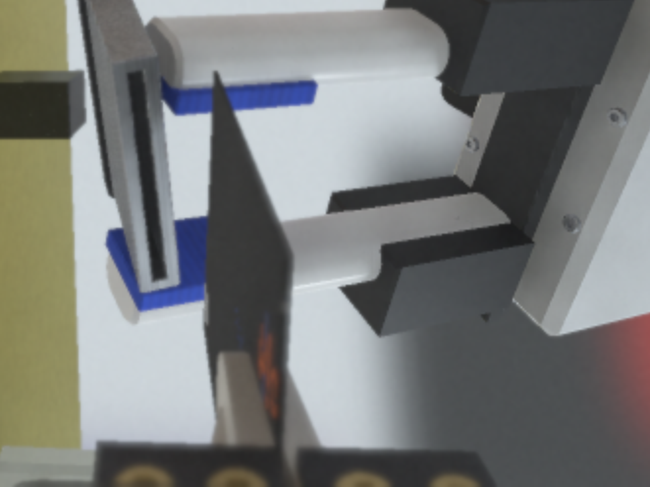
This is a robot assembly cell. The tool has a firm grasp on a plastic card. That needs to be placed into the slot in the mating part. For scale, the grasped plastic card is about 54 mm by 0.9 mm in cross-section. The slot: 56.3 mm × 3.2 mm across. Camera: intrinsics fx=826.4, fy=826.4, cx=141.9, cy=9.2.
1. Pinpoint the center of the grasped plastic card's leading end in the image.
(210, 200)
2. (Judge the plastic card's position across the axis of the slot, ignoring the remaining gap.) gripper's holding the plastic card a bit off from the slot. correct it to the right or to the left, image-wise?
to the left
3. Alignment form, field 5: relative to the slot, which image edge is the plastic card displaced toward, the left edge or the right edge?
Right edge
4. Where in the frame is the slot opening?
(148, 184)
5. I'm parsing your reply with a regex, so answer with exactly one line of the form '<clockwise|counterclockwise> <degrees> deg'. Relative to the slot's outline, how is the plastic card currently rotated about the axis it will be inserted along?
clockwise 9.0 deg
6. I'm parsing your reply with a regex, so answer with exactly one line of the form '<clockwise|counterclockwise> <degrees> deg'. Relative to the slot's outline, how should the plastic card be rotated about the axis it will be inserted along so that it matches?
counterclockwise 9.0 deg
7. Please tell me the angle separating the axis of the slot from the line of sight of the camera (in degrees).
41.0 degrees
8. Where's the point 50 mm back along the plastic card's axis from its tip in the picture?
(236, 327)
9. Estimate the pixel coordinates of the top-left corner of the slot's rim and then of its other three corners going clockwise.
(127, 74), (143, 70), (166, 278), (152, 281)
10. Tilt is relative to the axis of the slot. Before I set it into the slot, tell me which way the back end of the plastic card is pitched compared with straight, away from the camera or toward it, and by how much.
Toward the camera by 22.5°
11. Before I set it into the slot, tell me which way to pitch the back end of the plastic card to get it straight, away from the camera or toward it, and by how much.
Away from the camera by 22.5°
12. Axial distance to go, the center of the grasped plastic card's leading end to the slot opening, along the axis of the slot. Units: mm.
8.9 mm
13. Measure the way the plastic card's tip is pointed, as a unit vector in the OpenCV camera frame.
[0.00, -0.14, 0.99]
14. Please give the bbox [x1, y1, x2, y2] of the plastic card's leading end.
[203, 77, 217, 319]
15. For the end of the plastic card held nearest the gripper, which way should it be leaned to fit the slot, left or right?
right
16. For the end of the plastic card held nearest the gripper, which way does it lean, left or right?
left
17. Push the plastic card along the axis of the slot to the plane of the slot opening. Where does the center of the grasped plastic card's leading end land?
(198, 173)
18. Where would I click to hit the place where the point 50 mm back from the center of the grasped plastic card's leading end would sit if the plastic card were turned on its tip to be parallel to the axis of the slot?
(301, 416)
